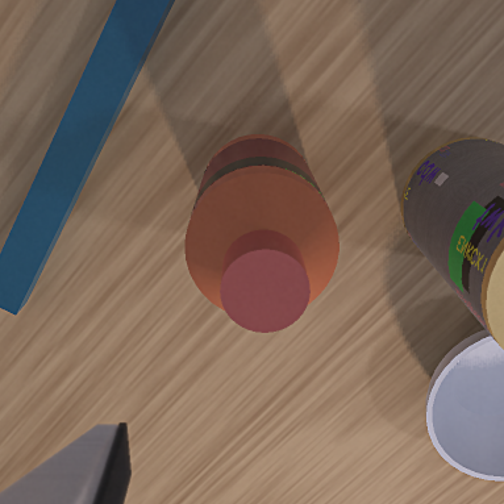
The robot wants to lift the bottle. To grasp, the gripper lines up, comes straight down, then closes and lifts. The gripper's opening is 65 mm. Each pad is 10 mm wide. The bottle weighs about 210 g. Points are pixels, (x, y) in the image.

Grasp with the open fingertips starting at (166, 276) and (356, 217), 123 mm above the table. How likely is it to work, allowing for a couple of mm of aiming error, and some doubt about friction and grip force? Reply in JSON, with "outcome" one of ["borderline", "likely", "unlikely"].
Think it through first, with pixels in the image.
Way in: clear.
The fingers overlap it by 15 mm from their tips.
Width at the pads: 25 mm
Once gripped, the pads press on it about 15° from head-on.
Weight: about 210 g
Center of mass: (259, 220), 10 mm horizontally from the middle of where it's gripped
The pads can hold that.
Answer: {"outcome": "likely"}
